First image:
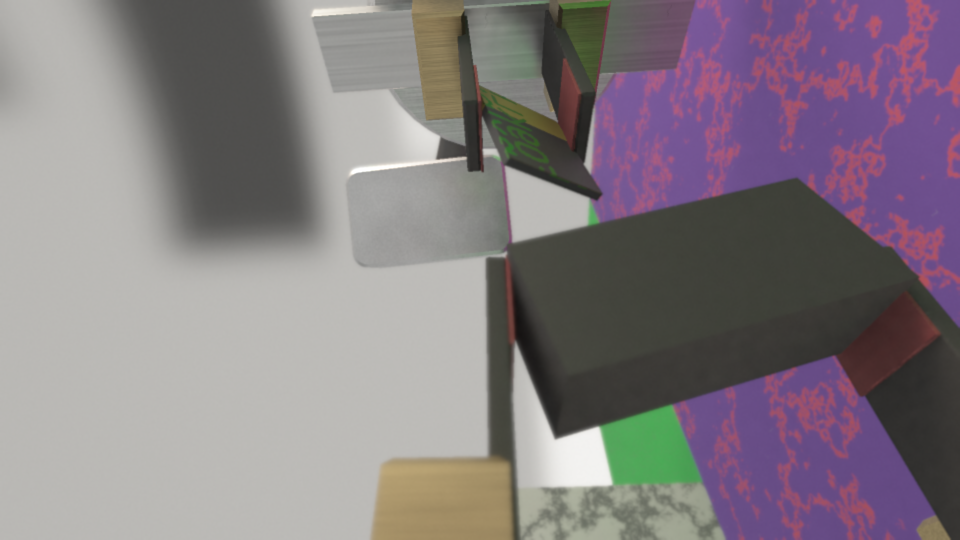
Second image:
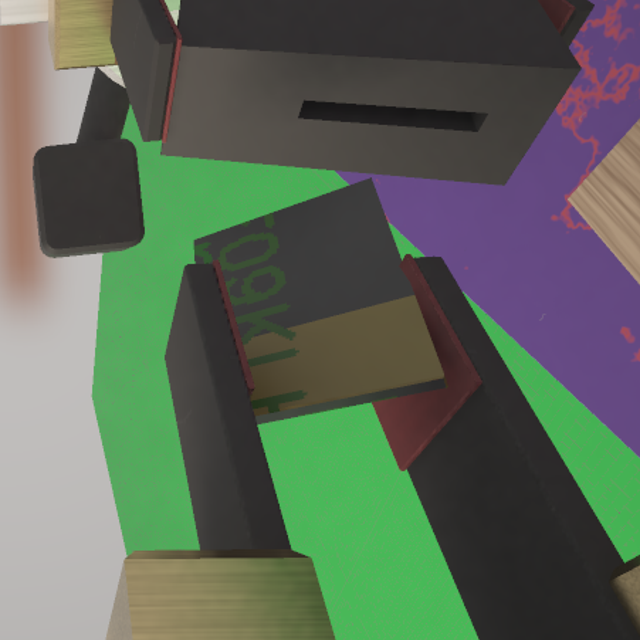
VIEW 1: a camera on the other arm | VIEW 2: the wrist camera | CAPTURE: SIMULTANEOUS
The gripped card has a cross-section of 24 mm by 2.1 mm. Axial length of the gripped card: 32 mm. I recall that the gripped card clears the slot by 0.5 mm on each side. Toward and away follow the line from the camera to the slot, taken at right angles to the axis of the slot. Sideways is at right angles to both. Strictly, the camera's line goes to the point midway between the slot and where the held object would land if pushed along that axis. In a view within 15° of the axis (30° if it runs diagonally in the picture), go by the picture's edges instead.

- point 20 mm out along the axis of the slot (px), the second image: x=413, y=203
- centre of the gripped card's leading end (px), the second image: x=278, y=215
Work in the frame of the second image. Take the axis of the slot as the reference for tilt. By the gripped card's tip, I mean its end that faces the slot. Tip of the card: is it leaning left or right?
Left.
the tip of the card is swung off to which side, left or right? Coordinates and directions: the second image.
left
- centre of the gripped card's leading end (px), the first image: x=556, y=180
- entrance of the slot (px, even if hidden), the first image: x=673, y=246
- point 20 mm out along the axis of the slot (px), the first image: x=622, y=182
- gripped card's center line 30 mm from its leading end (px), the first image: x=517, y=110
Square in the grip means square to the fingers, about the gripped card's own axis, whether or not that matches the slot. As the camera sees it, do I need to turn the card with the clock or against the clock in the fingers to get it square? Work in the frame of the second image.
with
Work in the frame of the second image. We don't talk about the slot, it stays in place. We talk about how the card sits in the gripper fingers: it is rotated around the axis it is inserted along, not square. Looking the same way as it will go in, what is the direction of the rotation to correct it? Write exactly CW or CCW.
CW
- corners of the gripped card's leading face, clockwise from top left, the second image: x=193, y=239, x=371, y=176, x=375, y=188, x=199, y=248
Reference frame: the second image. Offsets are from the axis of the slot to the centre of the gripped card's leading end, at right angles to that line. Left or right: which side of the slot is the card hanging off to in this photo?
left
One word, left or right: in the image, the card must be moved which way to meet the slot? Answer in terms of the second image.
right
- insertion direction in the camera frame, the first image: [0.27, 0.71, -0.65]
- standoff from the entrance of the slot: 20 mm
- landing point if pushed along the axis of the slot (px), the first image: x=600, y=247
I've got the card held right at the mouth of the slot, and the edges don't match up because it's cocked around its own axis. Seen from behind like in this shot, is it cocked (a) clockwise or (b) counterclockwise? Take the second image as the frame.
b
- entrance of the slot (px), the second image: x=389, y=115
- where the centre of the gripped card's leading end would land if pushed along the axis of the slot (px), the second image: x=273, y=132
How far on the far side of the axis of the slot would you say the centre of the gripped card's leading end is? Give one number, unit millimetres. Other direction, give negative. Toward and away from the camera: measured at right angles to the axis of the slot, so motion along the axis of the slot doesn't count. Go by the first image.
-12
